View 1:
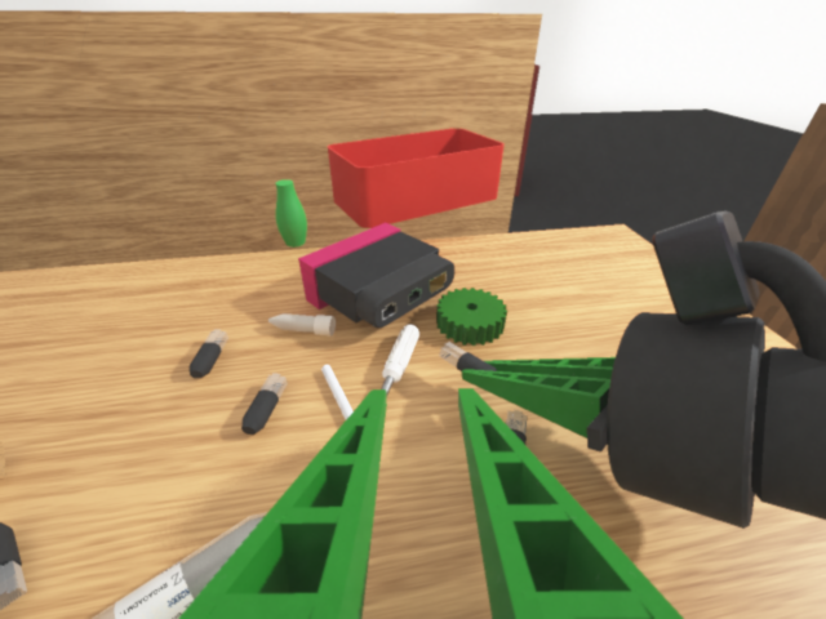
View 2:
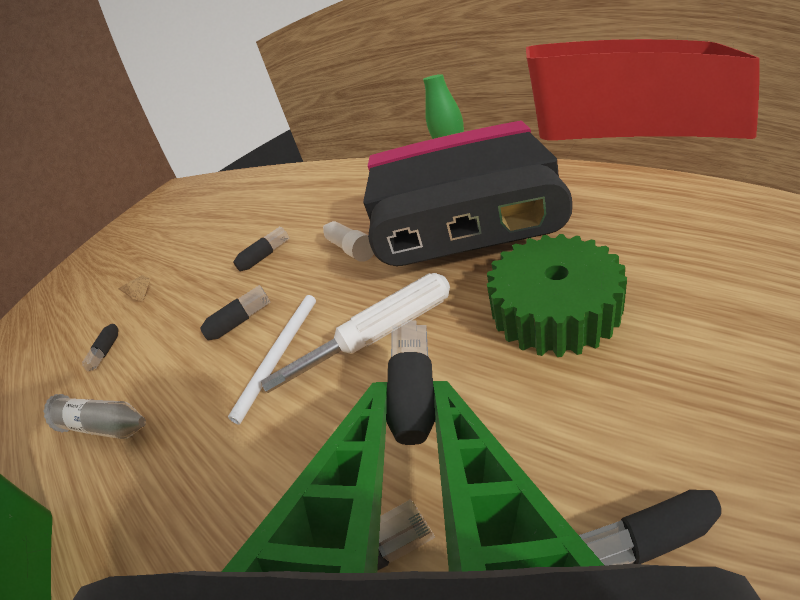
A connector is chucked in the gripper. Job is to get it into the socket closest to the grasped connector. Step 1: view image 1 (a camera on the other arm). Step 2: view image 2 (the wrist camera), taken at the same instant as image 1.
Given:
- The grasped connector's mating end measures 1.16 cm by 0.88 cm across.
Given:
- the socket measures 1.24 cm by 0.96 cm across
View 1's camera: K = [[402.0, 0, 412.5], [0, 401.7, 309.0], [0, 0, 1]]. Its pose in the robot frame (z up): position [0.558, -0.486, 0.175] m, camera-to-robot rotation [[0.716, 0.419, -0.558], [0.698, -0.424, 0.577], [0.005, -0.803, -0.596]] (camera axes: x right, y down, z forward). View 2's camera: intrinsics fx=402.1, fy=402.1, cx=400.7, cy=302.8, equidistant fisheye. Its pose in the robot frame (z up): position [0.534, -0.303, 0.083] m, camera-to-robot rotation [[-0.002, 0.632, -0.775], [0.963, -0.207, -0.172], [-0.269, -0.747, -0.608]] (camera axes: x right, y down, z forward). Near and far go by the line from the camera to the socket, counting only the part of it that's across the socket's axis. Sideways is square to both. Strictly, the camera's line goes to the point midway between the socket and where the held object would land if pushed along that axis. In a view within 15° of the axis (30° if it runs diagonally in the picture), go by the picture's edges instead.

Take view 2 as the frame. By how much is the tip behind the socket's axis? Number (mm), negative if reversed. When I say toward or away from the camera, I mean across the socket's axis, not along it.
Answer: 3
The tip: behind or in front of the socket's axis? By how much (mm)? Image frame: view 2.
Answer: Behind, 3 mm
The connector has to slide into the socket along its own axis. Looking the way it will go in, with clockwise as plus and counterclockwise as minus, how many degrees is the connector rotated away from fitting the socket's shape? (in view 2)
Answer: +14°
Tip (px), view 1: (445, 349)
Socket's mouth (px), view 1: (389, 311)
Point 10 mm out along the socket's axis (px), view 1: (398, 317)
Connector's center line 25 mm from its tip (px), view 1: (474, 368)
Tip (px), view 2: (409, 331)
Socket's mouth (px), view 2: (404, 241)
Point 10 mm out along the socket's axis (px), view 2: (405, 253)
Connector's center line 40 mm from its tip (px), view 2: (410, 431)
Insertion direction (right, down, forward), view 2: [0.00, -0.63, 0.77]
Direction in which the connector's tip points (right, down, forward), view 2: [0.00, -0.63, 0.77]
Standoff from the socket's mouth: 55 mm
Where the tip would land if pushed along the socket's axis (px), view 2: (407, 248)
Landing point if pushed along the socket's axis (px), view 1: (389, 315)
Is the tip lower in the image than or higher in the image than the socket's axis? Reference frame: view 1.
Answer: Lower
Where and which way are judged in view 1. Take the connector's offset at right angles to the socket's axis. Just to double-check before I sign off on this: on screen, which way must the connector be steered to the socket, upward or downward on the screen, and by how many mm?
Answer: Upward, 2 mm
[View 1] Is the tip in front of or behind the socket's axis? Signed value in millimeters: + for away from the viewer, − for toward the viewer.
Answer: 3
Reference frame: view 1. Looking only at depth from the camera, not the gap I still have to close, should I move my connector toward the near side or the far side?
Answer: Toward the near side.
